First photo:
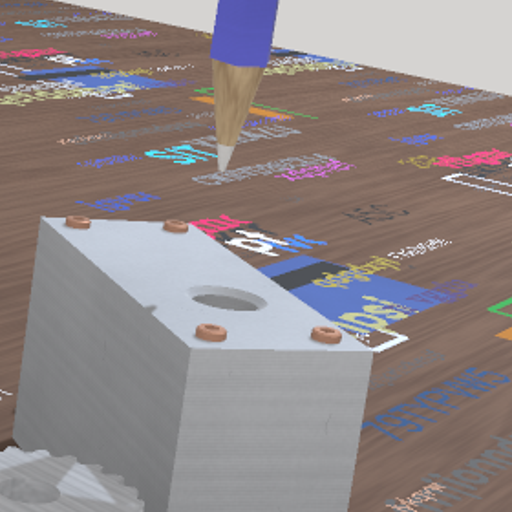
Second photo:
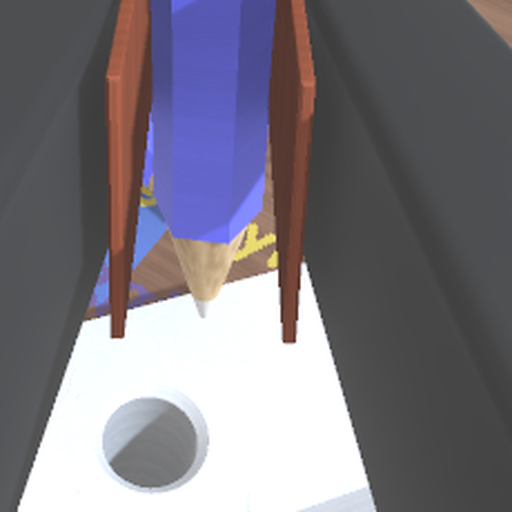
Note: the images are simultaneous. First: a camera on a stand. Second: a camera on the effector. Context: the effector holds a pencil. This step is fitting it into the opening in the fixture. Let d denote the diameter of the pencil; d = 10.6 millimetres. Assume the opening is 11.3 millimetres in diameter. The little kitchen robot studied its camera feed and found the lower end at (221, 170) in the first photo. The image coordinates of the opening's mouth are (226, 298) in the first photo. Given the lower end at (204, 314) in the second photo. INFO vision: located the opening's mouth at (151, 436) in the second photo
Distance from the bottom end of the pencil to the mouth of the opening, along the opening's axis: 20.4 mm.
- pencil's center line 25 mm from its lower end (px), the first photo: (245, 24)
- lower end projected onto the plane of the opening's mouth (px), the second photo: (181, 409)
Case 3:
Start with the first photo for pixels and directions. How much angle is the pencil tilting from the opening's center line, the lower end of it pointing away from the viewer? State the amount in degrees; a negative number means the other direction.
+7
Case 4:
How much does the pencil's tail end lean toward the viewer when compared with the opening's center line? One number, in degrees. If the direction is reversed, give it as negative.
+7
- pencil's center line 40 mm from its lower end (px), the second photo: (211, 47)
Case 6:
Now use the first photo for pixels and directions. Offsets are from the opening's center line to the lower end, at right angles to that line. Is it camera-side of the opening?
No.
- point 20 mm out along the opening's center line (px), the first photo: (243, 180)
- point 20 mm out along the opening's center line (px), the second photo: (170, 343)
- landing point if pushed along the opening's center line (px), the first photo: (204, 289)
